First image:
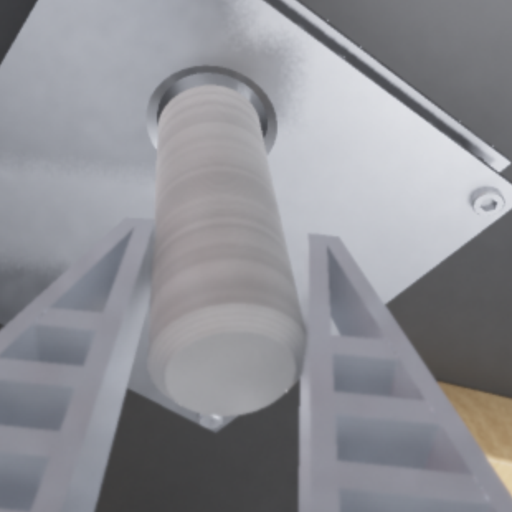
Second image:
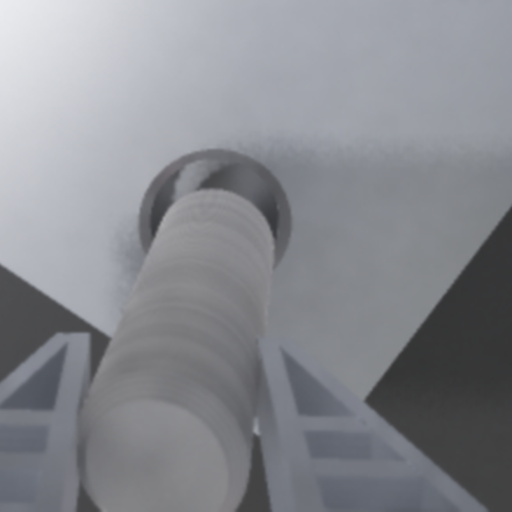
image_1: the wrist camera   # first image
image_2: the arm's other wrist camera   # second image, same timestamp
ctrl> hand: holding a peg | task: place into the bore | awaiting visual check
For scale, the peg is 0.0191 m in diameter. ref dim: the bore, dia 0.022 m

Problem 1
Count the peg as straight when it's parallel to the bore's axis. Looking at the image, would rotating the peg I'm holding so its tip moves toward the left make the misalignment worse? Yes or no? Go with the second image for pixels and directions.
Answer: No
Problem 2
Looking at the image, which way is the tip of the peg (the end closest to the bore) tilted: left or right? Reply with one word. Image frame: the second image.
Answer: right
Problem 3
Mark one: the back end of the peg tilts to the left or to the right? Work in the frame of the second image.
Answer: left
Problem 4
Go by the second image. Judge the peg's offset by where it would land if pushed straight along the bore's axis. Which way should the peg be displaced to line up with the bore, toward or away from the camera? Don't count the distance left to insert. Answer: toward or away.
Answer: toward
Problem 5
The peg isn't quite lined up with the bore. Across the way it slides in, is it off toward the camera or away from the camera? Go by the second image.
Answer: away
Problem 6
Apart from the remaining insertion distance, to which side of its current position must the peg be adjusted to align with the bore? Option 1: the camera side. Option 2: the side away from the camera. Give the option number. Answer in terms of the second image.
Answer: 1
